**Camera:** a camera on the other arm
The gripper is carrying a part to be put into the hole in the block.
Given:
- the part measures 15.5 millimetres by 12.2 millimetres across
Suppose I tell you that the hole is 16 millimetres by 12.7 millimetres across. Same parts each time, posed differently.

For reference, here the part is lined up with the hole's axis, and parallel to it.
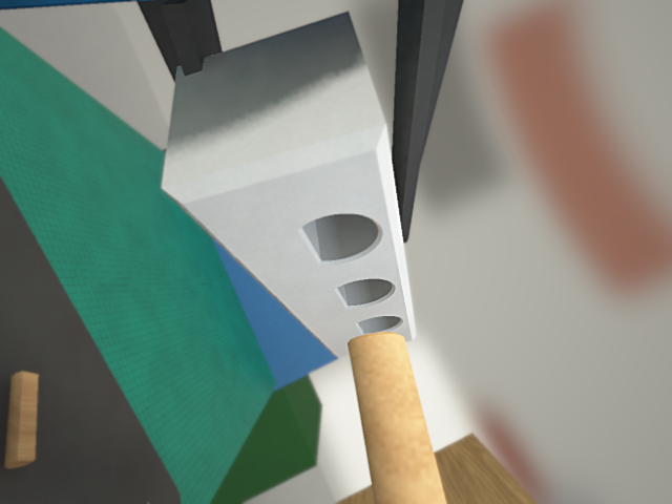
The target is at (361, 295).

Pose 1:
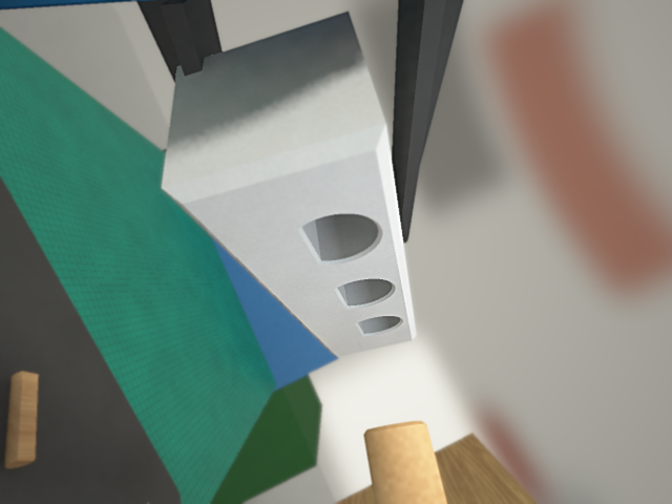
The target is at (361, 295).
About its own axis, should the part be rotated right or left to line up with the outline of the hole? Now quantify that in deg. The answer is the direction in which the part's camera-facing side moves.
0°

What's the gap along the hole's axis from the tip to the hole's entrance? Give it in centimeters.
3.0 cm

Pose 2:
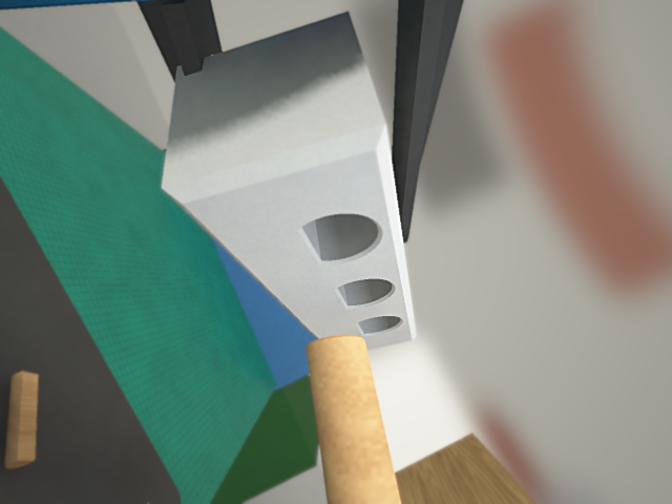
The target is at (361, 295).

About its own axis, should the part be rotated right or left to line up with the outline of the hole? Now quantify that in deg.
3° right

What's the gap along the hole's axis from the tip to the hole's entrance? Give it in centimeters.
1.0 cm

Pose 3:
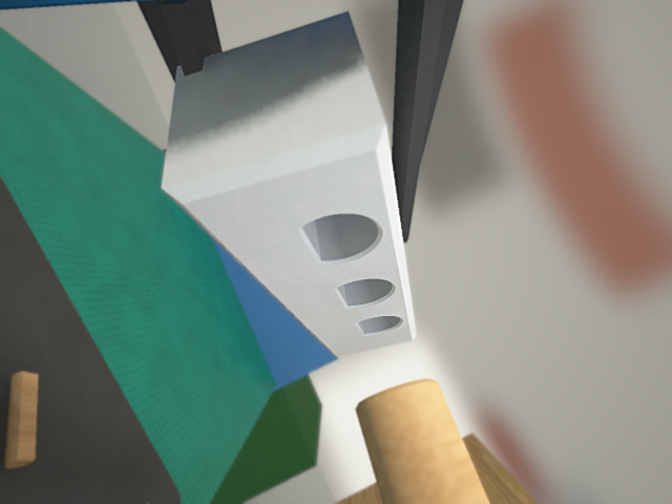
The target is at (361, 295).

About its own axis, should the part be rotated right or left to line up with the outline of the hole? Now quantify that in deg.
23° right

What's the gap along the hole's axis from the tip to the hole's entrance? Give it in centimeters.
2.6 cm

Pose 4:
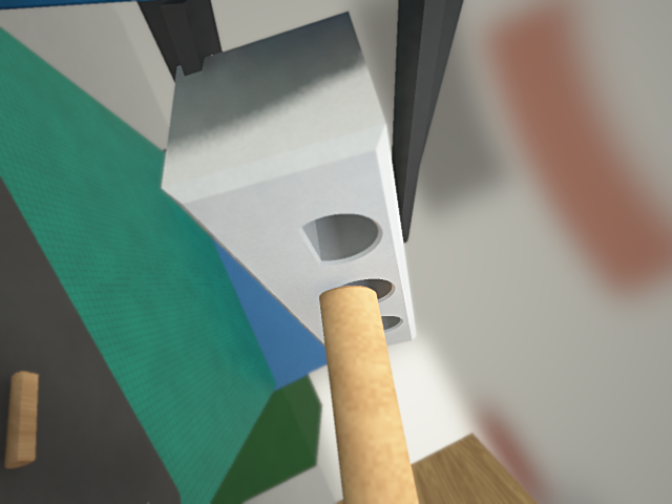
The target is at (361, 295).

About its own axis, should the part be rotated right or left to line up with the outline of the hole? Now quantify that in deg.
4° right

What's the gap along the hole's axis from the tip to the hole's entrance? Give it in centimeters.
0.1 cm

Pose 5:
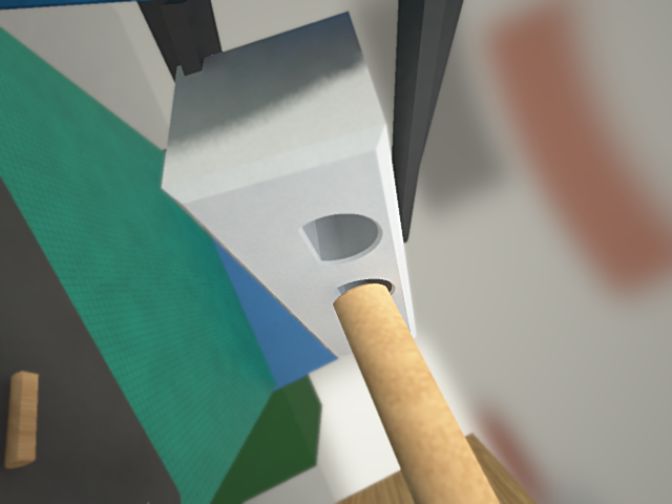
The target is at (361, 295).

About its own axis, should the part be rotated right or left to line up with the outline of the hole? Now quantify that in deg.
10° right

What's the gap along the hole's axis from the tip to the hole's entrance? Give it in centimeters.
0.2 cm

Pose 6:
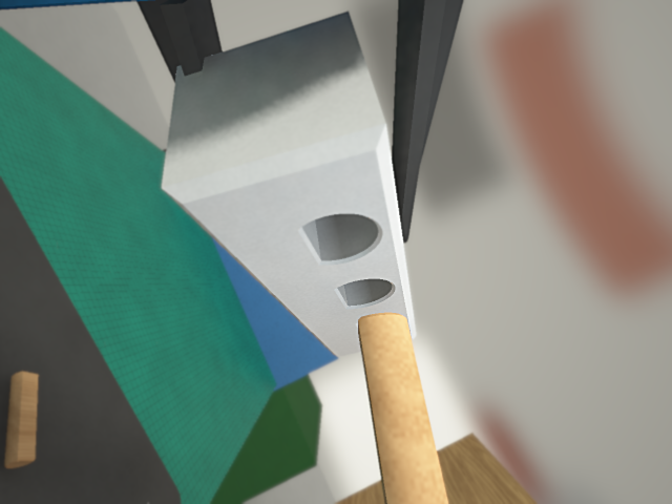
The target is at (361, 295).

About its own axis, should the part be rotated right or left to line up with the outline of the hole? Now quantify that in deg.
10° left

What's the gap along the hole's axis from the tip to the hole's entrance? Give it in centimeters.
0.6 cm

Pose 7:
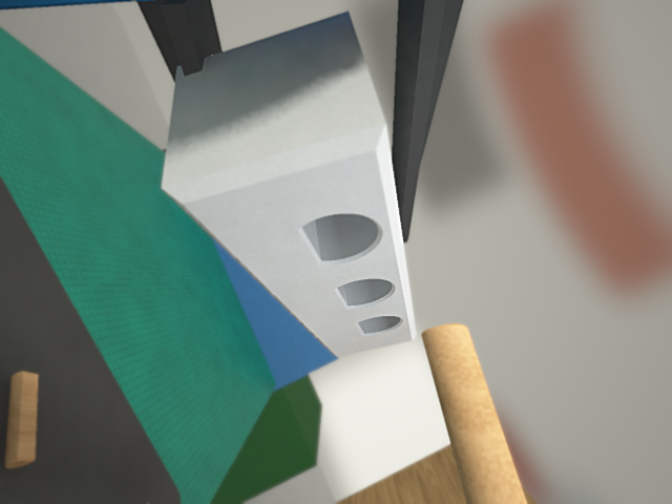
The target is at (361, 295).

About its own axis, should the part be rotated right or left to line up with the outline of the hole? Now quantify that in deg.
13° right

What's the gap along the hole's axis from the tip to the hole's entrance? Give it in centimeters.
0.6 cm
